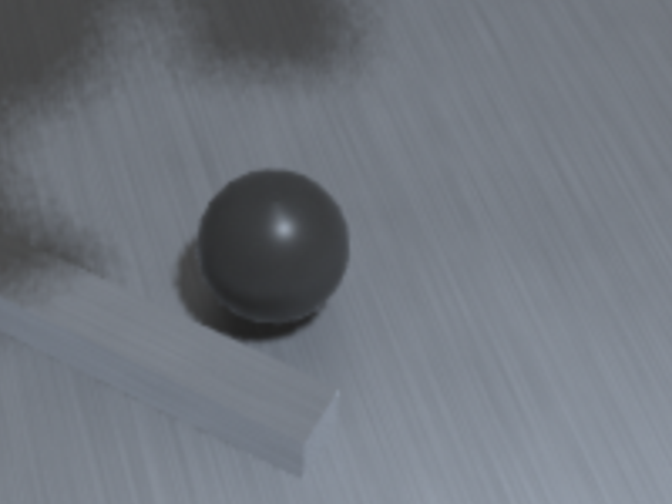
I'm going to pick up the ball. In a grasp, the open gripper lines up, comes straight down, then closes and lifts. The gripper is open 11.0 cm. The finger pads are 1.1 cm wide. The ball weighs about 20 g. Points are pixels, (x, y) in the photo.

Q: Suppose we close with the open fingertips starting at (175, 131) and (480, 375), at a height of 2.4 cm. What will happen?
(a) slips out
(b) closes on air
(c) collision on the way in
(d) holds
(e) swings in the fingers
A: d
